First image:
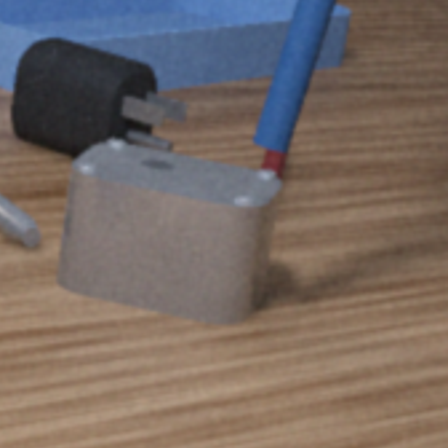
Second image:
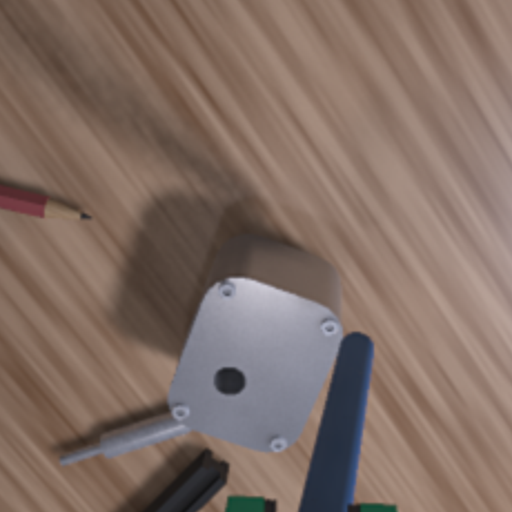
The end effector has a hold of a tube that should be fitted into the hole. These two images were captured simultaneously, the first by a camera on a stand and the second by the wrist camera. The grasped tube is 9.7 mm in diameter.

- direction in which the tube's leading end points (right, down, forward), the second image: [0.12, -0.19, 0.98]
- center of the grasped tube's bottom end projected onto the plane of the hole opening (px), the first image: (258, 212)
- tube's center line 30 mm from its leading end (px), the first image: (305, 35)
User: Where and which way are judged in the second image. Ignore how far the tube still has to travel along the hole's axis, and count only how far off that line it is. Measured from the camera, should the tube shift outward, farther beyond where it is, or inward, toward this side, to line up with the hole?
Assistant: Outward
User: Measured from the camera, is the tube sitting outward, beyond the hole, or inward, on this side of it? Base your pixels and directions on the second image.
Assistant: Inward
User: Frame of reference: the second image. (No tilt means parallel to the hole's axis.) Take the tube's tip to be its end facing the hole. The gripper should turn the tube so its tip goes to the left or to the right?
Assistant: So the tip goes to the left.
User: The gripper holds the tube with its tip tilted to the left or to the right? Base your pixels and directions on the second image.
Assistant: The tip is tilted to the right.
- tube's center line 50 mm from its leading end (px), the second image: (341, 427)
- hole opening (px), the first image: (158, 164)
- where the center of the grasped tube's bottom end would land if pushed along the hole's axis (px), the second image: (355, 317)
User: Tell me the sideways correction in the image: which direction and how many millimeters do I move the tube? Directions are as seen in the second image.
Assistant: Left, 35.5 mm
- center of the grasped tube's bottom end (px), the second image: (356, 348)
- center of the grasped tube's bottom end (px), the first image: (270, 147)
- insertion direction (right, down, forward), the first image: [-0.15, 0.93, 0.33]
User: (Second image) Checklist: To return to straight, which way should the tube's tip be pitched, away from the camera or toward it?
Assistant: The tip should be pitched 9° toward the camera.
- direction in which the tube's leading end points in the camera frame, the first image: [-0.30, 0.93, 0.20]
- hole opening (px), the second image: (229, 381)
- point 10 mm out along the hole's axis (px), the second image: (226, 399)
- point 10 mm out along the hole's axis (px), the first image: (164, 130)
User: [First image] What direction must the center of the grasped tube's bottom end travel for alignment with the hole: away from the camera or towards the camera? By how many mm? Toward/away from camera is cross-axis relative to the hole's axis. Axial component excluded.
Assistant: away, 32.6 mm
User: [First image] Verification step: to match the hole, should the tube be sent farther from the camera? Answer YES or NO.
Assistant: YES
